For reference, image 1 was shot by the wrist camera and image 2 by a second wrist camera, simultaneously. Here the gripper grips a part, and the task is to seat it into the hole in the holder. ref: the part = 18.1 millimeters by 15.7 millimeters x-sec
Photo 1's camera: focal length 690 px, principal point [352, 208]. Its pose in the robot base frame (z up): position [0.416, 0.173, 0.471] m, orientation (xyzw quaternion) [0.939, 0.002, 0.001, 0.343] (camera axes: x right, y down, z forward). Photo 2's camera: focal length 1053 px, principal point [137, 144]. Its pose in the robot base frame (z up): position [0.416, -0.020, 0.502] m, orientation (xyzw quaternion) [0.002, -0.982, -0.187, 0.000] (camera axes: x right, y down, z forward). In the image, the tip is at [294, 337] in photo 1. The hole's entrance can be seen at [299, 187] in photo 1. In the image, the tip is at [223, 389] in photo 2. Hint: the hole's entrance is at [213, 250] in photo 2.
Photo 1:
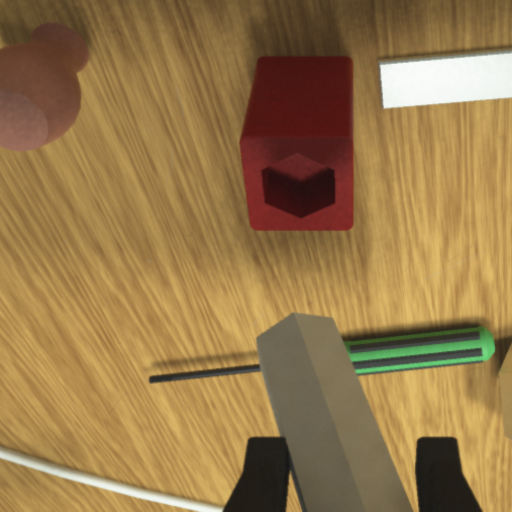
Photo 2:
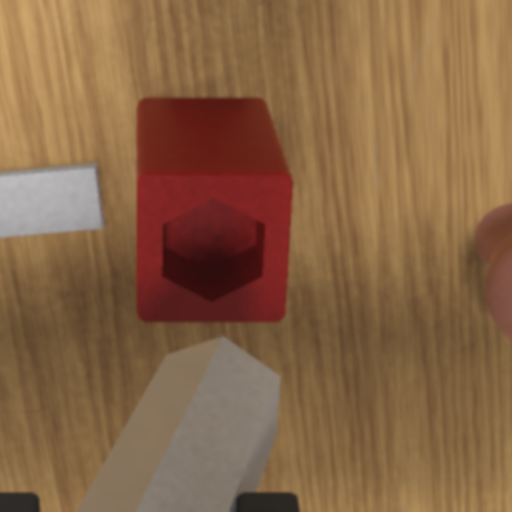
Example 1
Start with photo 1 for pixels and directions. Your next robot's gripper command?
Swing the part's back end 18.8° left, pivoting on its tip. Shift the part 2.0 mm left and 2.3 mm towards the camera. Then push it straight in.
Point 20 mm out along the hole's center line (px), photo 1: [293, 241]
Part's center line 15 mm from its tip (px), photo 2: [192, 456]
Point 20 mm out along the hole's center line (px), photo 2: [221, 308]
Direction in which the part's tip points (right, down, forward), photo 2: [0.32, -0.34, 0.88]
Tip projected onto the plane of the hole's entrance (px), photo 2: [203, 238]
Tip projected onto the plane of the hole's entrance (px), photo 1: [306, 194]
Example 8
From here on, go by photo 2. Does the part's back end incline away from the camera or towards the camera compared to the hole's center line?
Towards
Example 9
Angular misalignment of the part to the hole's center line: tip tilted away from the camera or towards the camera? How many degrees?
3.1° away
